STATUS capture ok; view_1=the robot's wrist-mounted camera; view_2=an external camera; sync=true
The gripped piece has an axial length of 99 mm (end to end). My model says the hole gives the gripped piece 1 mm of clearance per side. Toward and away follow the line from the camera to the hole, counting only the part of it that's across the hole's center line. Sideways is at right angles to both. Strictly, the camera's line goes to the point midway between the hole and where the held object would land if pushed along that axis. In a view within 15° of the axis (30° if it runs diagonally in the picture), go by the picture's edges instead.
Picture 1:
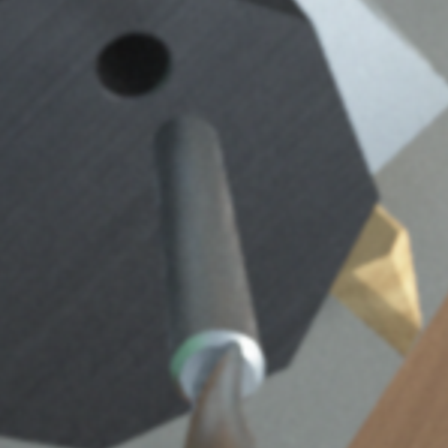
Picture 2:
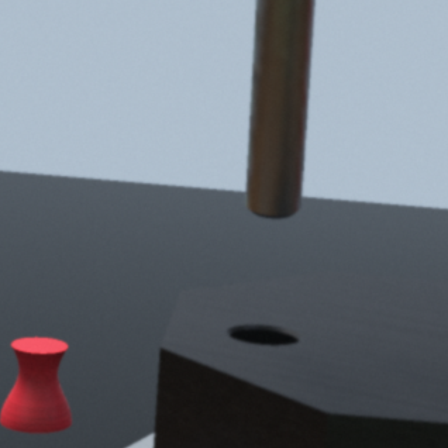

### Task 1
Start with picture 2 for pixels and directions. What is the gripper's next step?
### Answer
Swing the gripped piece's rear end 11° away from the viewer, pivoting on its leading end. Shift the gripped piece 0.003 m toward the viewer. Then push it straight in.

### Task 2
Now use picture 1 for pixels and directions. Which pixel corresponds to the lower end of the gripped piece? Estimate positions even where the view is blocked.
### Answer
(185, 142)

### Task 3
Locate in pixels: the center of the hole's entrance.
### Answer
(133, 67)

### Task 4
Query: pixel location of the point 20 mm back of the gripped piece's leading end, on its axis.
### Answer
(197, 228)

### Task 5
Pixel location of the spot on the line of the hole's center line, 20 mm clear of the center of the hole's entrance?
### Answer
(164, 144)

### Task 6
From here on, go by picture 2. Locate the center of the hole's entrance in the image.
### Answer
(264, 334)

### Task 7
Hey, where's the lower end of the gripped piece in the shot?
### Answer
(272, 210)

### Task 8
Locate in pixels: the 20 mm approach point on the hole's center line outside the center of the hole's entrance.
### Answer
(275, 204)

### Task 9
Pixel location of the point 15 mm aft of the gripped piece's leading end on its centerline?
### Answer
(278, 114)

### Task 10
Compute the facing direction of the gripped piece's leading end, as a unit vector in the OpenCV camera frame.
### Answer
[-0.06, 0.91, 0.40]

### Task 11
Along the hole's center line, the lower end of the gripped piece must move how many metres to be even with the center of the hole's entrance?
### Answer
0.018 m

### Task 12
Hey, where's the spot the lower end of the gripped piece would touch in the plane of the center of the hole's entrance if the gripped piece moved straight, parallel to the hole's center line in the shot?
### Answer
(263, 329)

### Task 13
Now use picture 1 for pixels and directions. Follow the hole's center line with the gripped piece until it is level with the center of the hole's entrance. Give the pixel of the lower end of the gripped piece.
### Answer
(154, 71)

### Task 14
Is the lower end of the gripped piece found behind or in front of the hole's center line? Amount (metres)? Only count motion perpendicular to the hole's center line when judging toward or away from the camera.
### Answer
0.002 m behind

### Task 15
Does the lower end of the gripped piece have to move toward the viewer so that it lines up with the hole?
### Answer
Yes
